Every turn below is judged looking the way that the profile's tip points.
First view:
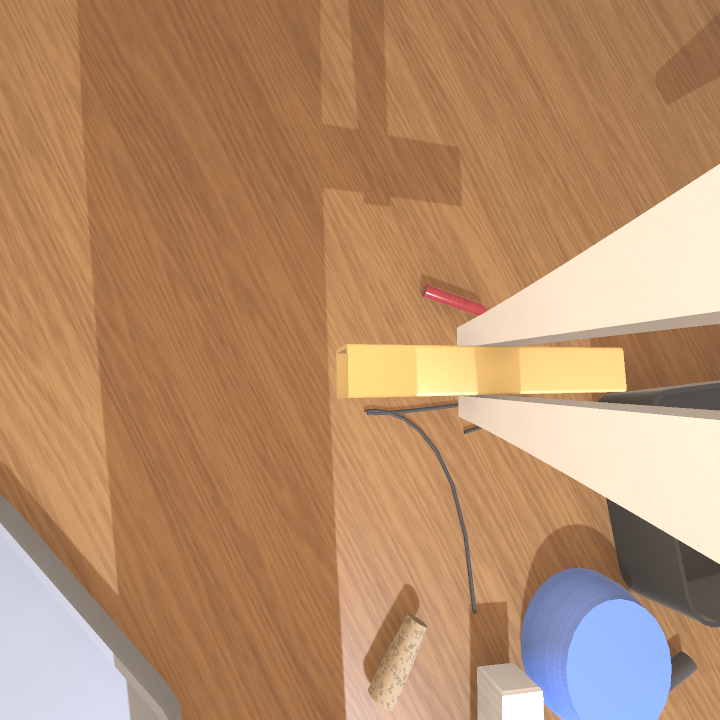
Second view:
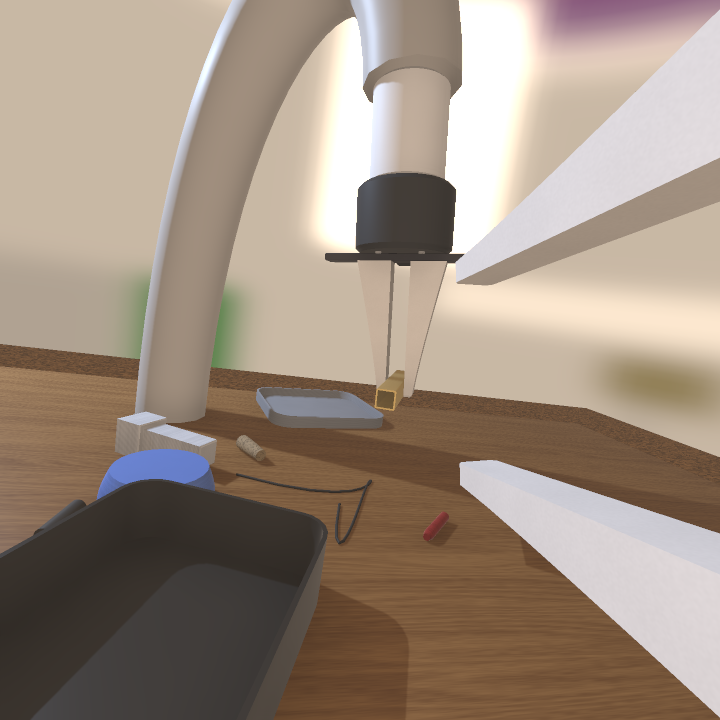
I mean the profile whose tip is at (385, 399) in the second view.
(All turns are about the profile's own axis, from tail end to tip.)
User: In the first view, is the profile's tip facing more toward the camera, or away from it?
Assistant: Away
